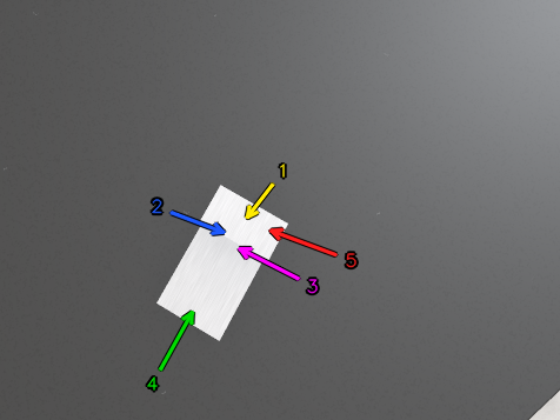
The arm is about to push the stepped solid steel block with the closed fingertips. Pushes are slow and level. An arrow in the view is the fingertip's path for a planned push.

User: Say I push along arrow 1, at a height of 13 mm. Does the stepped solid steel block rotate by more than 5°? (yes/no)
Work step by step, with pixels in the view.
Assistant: The push goes from (272, 184) to (247, 217).
In the view, it goes mostly down.
The center of mass is at (230, 245).
The push's line passes through the center of mass.
Pushing down, through the center of mass, slides it with almost no turn.
Answer: no
